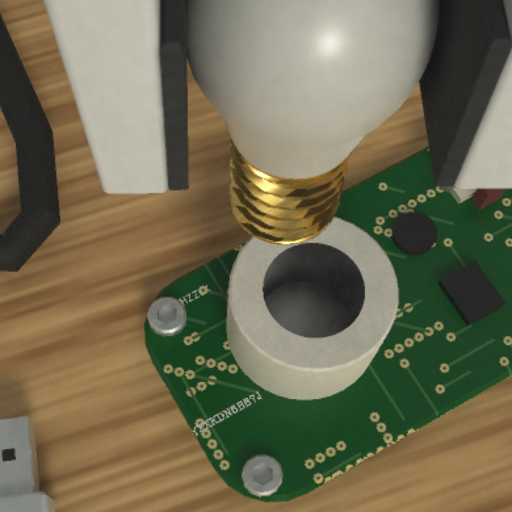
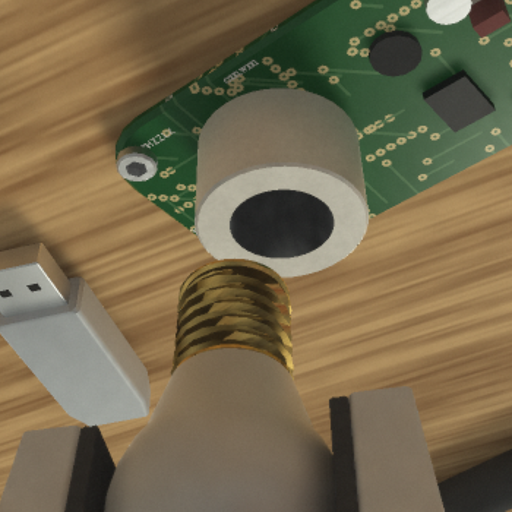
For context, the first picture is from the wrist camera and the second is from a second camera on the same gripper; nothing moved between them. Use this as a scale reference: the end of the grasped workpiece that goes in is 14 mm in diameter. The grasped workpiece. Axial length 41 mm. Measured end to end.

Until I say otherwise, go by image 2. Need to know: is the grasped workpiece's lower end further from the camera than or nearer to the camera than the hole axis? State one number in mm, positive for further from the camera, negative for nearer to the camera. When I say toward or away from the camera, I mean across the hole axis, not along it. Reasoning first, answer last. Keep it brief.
Image 2: leading end at (235, 295), hole at (281, 225)
Image 1: leading end at (283, 200), hole at (314, 289)
Let g be the gap along the axis, d the offset away from image 2's camera, and s the offset to the right in image 2
s ≈ -6.3 mm
In image 2 it looks 8.3 mm out along the axis: 0.76 g + 0.65 d + 0.02 s = 8.3
In image 1 it looks 9.5 mm out along the axis: 0.4 g - 0.9 d + 0.15 s = 9.5
Solving: g = 15.2 mm, d = -4.8 mm
Answer: -4.8
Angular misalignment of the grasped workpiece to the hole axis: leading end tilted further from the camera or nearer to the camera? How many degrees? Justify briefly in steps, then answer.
Leading end at (235, 295)
20 mm back along its center line: (230, 437)
If it were straight, that would be at (234, 449)
The difference has a component of 10.9 px nearer to the camera
At about 4.78 px/mm, that's 10.9 / 4.78 = 2.3 mm
Its rear end leans asin(2.3 / 20) = 7° that way, so its leading end points further from the camera
Answer: 7° further
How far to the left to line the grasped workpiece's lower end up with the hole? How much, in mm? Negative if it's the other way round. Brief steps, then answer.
Leading end at (235, 295), hole at (281, 225)
Gap along the axis ≈ 15.2 mm
Pushed straight in, it lands at (235, 203)
Its miss has a component of 46.1 px to the left
Scale that way ≈ 7.32 px/mm
Offset = 46.1 / 7.32 = 6.3 mm
Answer: -6.3
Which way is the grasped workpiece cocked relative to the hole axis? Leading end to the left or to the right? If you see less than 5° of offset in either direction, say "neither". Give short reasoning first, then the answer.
Leading end at (235, 295)
20 mm back along its center line: (230, 437)
If it were straight, that would be at (234, 449)
The difference has a component of 3.9 px to the left
At about 9.39 px/mm, that's 3.9 / 9.39 = 0.4 mm
Its rear end leans asin(0.4 / 20) = 1° that way, so its leading end points to the right
Answer: neither
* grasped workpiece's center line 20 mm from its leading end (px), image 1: (298, 87)
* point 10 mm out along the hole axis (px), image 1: (323, 259)
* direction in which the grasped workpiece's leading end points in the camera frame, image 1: [0.00, 0.37, 0.93]
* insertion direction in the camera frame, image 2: [-0.02, -0.65, 0.76]
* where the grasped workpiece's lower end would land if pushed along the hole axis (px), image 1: (274, 252)
